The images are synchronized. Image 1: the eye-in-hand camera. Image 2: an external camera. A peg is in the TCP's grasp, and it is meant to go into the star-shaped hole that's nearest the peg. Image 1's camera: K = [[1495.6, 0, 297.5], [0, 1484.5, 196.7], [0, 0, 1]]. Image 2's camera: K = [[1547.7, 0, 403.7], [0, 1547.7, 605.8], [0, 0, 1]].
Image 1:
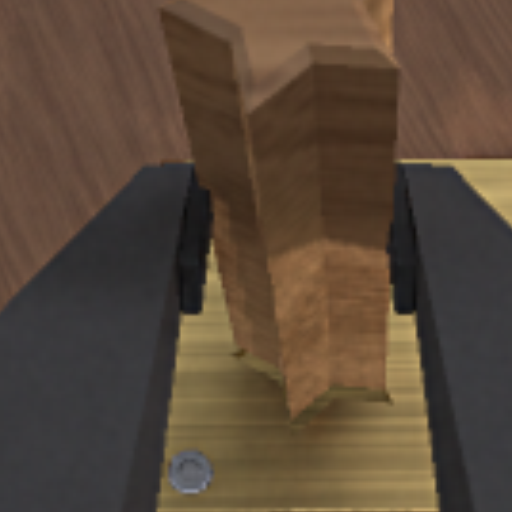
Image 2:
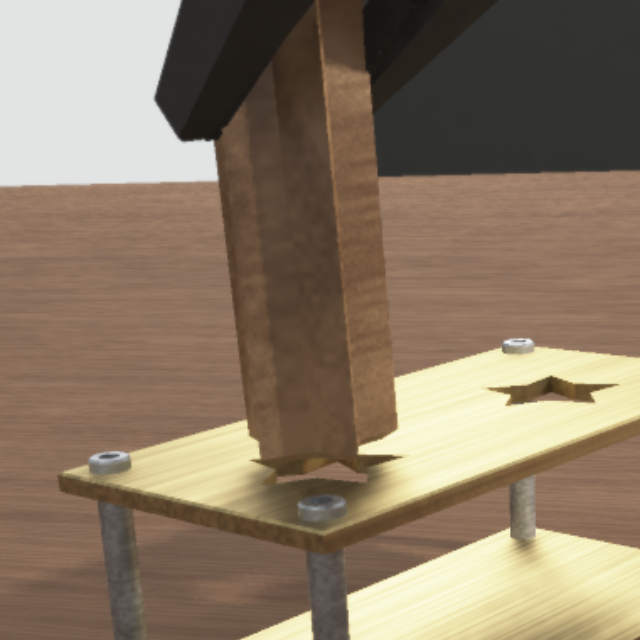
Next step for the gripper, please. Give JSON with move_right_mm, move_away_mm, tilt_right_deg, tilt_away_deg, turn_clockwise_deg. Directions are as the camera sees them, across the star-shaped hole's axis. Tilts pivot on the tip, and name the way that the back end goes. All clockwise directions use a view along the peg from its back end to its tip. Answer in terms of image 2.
{"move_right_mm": 0.4, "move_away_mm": 0.0, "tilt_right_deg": 2, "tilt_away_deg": 1, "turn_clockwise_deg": -1}
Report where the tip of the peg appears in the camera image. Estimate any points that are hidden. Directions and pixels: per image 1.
(317,346)
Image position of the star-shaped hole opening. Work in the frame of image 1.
(319,354)
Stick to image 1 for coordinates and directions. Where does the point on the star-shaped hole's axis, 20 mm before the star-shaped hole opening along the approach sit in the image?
(321,304)
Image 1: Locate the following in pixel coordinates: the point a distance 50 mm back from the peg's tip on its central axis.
(305,197)
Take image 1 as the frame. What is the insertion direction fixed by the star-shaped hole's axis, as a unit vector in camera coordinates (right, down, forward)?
[0.00, 0.43, 0.90]
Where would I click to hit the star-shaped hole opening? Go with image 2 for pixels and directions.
(324,464)
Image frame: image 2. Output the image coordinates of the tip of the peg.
(320,447)
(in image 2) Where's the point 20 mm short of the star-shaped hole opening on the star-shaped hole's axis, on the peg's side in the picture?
(314,325)
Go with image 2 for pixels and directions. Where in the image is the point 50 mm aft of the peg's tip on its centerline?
(282,81)
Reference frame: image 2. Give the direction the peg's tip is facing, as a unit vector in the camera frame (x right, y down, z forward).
[0.08, 0.93, 0.37]
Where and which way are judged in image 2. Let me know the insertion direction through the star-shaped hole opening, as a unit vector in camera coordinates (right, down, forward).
[0.05, 0.94, 0.34]
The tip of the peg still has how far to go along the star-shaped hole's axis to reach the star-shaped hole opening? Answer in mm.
2.6 mm
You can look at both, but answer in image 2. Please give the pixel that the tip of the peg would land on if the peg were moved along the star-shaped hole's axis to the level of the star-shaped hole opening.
(321,465)
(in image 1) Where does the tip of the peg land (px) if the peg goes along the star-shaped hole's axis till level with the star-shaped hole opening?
(317,352)
